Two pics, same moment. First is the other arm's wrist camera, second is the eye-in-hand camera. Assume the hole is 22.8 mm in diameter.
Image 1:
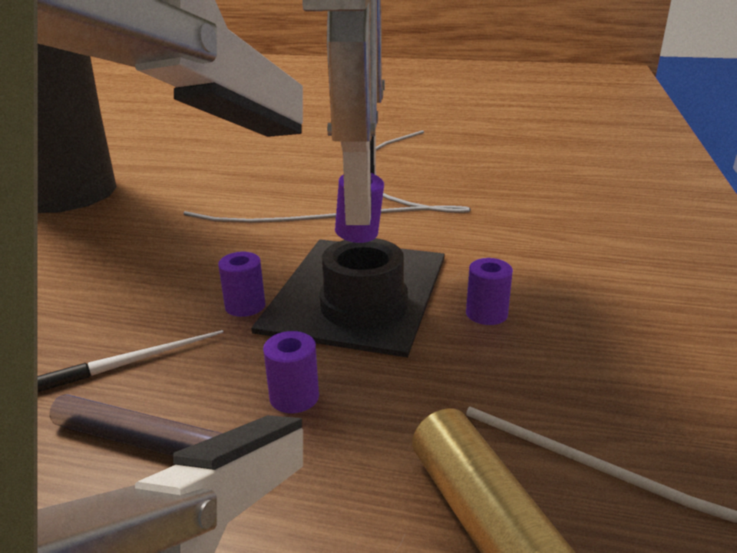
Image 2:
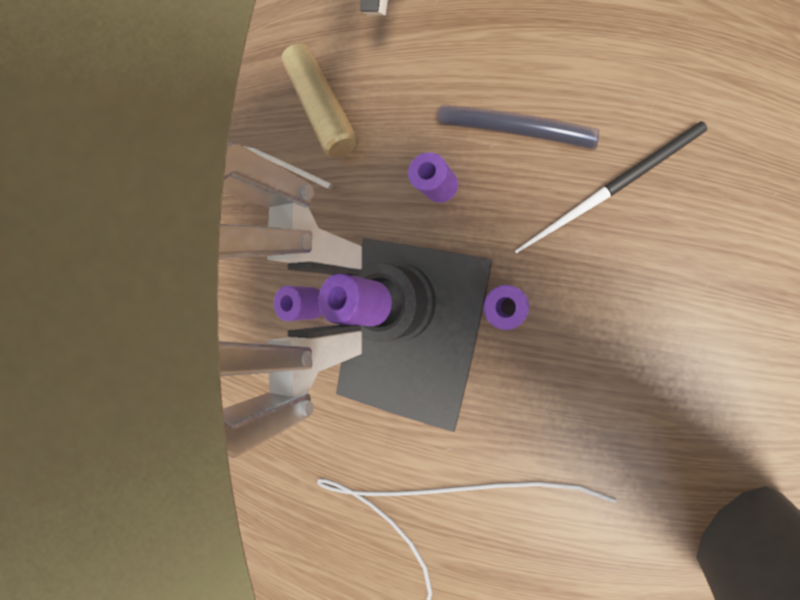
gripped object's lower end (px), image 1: x=356, y=230
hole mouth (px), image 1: x=362, y=255
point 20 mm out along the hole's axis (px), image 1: x=361, y=213
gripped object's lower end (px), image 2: x=371, y=303
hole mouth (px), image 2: x=377, y=302
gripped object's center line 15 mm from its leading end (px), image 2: x=351, y=300
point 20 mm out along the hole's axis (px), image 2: x=357, y=302
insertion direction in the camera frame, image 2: [0.36, 0.00, 0.93]
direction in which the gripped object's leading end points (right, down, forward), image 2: [0.47, 0.09, 0.88]
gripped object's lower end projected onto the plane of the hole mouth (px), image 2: x=382, y=303
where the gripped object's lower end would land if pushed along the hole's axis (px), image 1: x=357, y=254

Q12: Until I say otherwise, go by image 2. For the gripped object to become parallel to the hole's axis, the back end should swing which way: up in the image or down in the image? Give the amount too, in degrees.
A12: 5 deg down

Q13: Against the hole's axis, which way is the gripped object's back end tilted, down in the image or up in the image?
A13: up

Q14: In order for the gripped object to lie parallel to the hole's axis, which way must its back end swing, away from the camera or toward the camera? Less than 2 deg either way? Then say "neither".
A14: toward

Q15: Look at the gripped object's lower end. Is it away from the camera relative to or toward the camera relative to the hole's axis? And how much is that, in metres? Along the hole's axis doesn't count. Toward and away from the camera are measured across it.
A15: 0.0025 m toward

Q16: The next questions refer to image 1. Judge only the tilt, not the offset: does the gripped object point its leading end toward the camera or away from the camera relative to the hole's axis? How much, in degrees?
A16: 6 deg away

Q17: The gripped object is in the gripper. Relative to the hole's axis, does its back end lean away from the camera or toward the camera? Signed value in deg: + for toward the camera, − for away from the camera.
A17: 6
